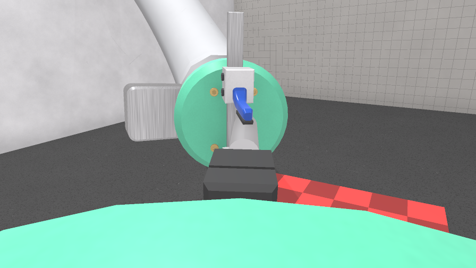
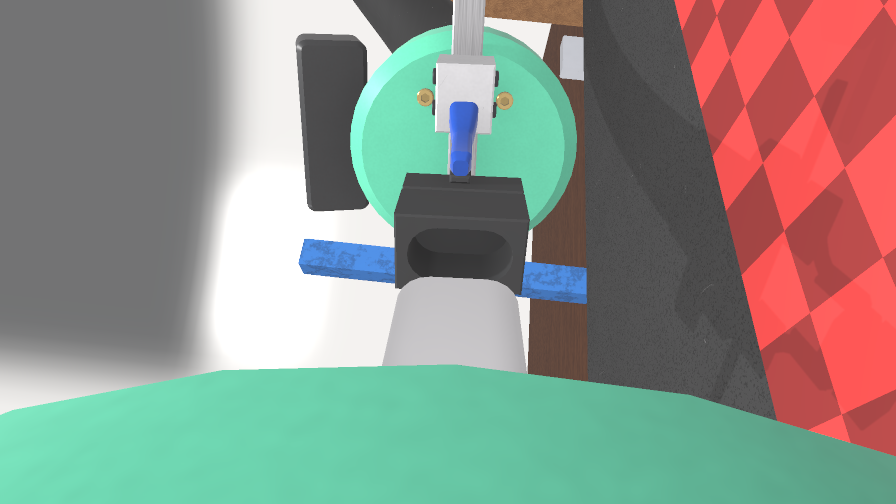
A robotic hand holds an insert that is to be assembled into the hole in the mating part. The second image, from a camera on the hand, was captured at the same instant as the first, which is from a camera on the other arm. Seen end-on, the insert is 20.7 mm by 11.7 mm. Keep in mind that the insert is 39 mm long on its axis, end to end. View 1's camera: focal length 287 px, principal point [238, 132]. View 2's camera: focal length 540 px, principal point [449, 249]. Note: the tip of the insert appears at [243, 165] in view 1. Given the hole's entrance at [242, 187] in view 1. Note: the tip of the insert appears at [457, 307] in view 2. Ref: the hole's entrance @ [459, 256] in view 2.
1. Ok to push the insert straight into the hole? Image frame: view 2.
Yes. It's lined up and straight, so push it straight in.
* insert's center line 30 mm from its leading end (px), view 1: [244, 139]
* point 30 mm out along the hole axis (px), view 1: [244, 153]
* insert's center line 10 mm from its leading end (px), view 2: [455, 345]
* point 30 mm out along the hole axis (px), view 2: [454, 354]
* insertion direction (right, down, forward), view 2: [0.04, -0.48, 0.88]
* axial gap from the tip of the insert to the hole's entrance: 18 mm
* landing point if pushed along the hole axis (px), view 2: [459, 256]
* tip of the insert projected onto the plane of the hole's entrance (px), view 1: [242, 187]
